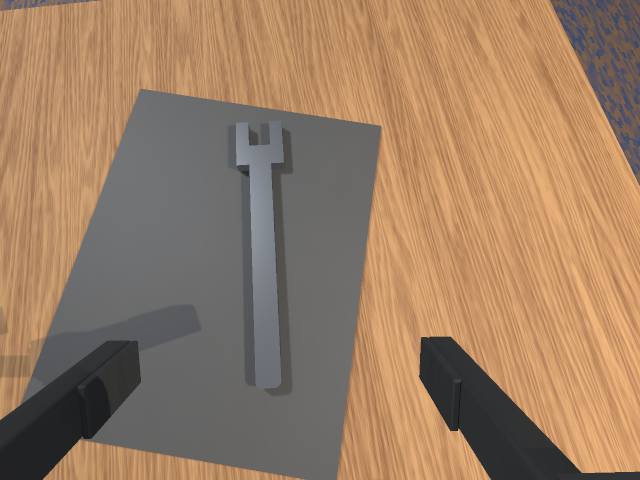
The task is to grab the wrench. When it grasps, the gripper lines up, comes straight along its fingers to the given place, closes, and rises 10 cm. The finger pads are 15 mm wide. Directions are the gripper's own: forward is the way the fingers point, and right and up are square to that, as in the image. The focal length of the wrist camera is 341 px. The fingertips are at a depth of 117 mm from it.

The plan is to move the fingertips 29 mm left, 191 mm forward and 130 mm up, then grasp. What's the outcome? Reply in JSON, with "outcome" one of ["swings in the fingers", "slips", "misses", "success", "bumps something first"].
{"outcome": "misses"}

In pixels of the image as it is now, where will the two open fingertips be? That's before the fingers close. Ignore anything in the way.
[205, 102] and [320, 103]

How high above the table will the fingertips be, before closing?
24 mm

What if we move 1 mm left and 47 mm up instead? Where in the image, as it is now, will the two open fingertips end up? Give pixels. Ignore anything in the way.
[126, 222] and [423, 221]

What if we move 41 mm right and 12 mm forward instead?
[264, 344] and [514, 340]
